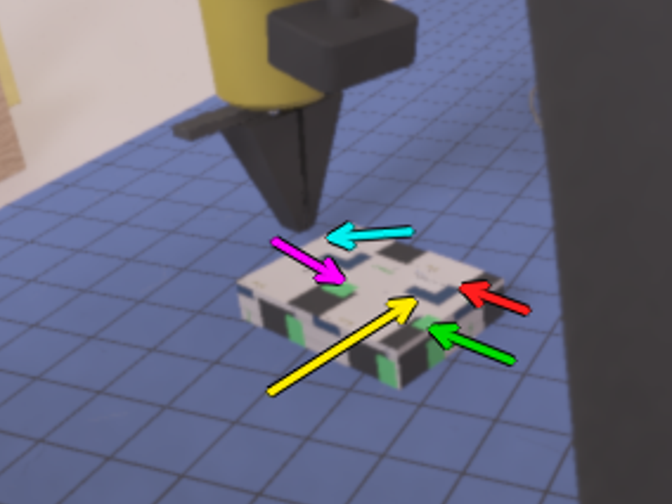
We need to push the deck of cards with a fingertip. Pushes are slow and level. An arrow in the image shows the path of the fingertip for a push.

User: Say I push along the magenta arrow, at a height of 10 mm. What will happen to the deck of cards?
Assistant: It slides along with almost no turn.

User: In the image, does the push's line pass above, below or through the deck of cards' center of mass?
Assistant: Through it

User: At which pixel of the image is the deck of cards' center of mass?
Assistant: (372, 298)
